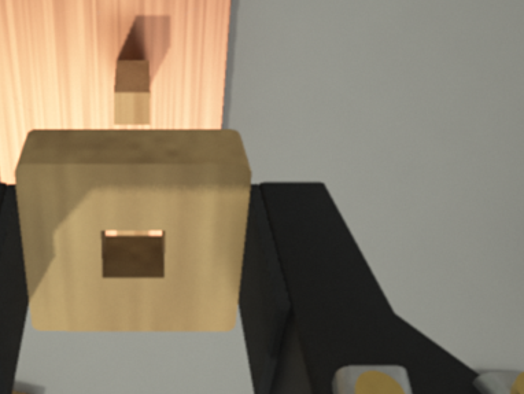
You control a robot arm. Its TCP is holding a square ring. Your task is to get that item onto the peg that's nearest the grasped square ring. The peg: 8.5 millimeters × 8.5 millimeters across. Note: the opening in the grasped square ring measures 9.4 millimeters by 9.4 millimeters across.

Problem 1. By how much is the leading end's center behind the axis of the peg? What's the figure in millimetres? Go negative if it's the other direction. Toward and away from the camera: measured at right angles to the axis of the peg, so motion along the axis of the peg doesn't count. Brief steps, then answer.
Leading end at (133, 213), peg at (132, 108)
Gap along the axis ≈ 39.8 mm
Pushed straight on, it lands at (134, 96)
Its miss has a component of 12.5 px toward the viewer
Scale that way ≈ 3.8 px/mm
Offset = 12.5 / 3.8 = 3.3 mm
Answer: -3.3
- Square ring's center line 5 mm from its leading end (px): (133, 234)
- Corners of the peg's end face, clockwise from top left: (113, 92), (150, 92), (150, 124), (114, 124)
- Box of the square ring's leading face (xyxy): [25, 127, 241, 286]
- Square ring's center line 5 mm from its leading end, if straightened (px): (133, 234)
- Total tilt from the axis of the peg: 0°
